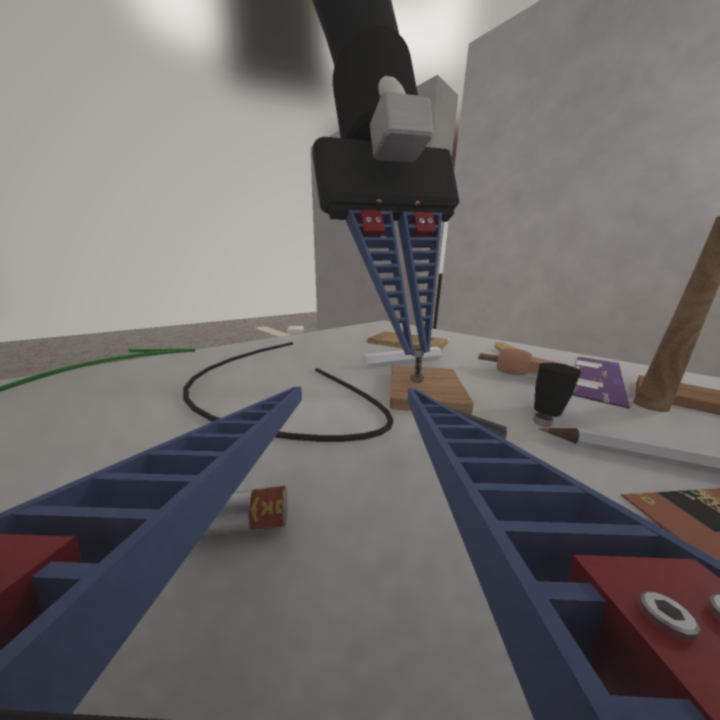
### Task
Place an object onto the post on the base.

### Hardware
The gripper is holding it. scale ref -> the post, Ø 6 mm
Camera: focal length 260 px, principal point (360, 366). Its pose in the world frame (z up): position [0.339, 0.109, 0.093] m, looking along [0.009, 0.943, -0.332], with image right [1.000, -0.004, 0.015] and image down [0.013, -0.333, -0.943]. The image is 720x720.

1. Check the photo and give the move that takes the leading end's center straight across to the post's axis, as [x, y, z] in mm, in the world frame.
[2.0, -0.1, 0.0]

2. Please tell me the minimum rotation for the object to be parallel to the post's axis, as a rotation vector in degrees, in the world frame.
[0, -4, 0]

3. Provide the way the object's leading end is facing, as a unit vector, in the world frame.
[-0.07, 0.01, -1.00]
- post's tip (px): (419, 356)
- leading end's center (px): (416, 355)
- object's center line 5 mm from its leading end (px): (417, 349)
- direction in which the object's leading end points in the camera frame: [-0.09, 0.94, 0.34]

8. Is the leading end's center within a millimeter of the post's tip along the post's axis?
yes
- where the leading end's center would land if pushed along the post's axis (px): (416, 356)
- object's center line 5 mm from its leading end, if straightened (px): (417, 349)
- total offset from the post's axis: 2.0 mm
